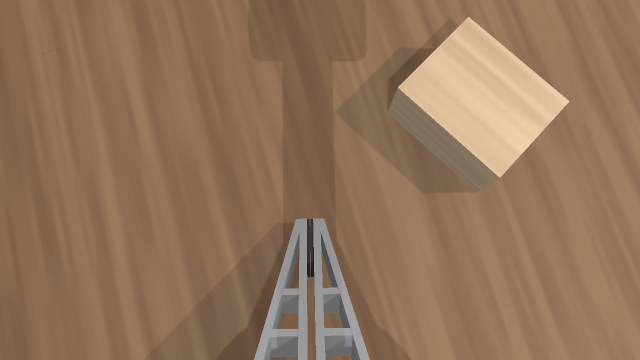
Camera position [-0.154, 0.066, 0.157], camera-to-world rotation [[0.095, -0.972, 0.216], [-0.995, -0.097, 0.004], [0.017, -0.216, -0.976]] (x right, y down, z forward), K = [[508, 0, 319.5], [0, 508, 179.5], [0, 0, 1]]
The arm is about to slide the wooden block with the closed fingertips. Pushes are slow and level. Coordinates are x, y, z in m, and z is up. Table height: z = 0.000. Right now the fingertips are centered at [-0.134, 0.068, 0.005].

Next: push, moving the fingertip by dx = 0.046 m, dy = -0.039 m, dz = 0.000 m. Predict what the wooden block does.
It slides, and turns clockwise by about 30° (seen from above).

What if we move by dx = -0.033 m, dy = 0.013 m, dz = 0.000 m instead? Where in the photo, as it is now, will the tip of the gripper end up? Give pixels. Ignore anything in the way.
[252, 334]
